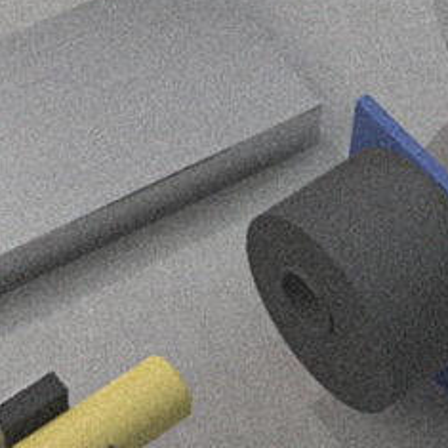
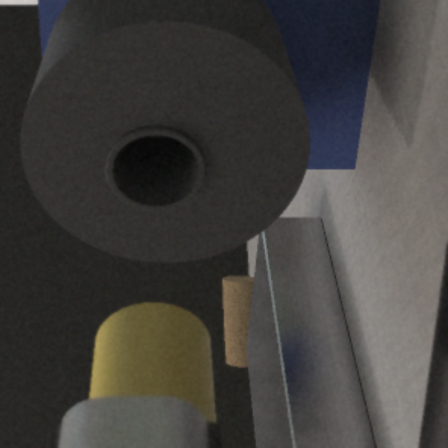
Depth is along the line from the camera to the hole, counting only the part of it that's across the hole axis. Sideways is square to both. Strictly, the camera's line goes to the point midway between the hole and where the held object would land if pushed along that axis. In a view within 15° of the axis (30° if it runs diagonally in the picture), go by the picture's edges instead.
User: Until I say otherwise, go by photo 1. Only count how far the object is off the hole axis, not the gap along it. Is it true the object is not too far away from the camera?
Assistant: No
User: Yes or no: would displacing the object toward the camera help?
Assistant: Yes
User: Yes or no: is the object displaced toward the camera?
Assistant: No
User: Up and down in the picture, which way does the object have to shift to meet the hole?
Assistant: Down
